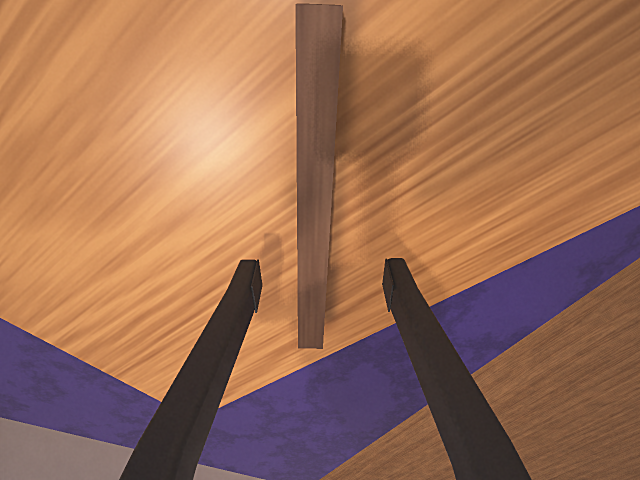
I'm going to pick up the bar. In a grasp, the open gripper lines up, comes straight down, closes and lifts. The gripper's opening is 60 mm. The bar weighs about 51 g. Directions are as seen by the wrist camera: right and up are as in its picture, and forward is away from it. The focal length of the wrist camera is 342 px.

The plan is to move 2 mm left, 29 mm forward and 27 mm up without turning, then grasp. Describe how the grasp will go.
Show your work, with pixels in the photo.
Open fingertips: (266, 221) and (371, 220)
Their height above the table: 13 mm
Way in: clear.
The fingers overlap it by 11 mm from their tips.
Width at the pads: 18 mm
Once gripped, the pads press on it head-on.
Weight: about 51 g
Center of mass: (313, 219), 0 mm horizontally from the middle of where it's gripped
The pads can hold that.
Answer: It's held firmly, and lifts cleanly.

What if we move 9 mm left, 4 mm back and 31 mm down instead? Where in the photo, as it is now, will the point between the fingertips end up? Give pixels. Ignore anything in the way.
(303, 338)

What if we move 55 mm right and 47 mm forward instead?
(409, 265)
